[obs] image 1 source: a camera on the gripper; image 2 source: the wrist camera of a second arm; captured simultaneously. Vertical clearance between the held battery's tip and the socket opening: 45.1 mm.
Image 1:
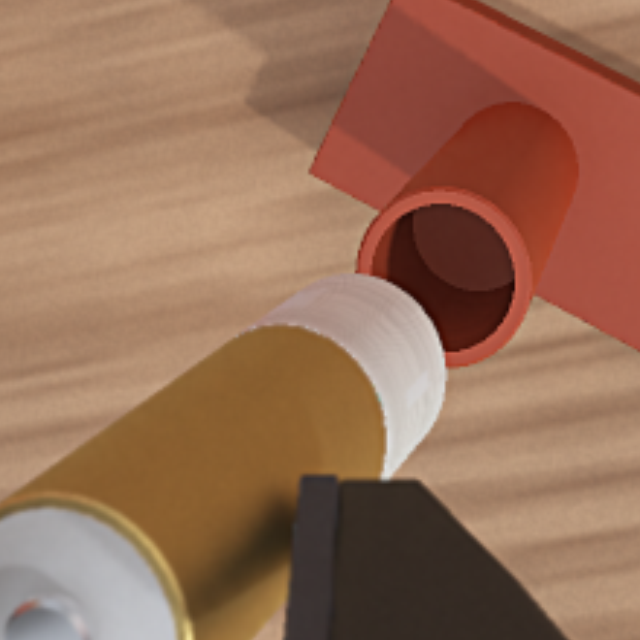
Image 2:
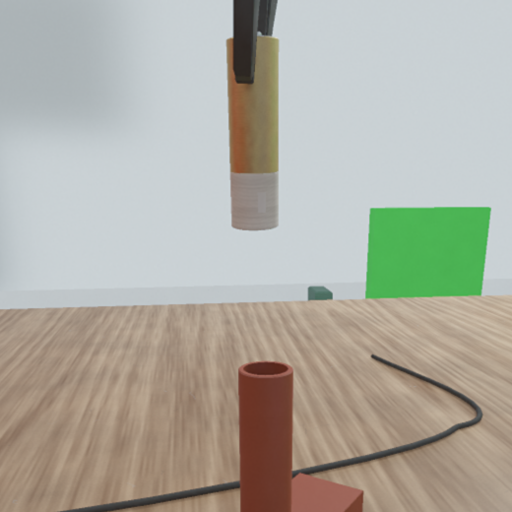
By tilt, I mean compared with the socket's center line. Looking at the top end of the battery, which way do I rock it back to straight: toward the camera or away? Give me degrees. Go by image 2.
Away from the camera, 6.3°
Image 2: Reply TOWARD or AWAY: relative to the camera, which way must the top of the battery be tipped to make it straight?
AWAY
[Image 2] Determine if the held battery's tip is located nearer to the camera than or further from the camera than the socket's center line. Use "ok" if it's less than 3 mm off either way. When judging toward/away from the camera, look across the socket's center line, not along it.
ok
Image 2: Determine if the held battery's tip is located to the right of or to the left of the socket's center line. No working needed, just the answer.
Left
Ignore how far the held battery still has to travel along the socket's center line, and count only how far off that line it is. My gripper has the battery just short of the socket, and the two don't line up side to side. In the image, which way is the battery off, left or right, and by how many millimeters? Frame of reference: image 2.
Left, 3.2 mm
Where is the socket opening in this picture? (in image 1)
[442, 277]
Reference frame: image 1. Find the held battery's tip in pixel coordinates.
[357, 366]
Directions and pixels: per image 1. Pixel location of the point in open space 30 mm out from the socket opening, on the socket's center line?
[391, 357]
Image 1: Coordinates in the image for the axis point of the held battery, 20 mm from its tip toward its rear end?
[266, 450]
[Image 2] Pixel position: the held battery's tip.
[254, 226]
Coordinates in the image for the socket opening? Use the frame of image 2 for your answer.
[265, 368]
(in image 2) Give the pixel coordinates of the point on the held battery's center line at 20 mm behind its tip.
[253, 156]
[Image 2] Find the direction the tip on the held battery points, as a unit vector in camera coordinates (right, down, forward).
[0.01, 0.91, 0.41]
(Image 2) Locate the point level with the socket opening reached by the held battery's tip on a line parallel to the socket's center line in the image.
[255, 368]
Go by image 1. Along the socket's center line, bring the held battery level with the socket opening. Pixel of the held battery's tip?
[442, 245]
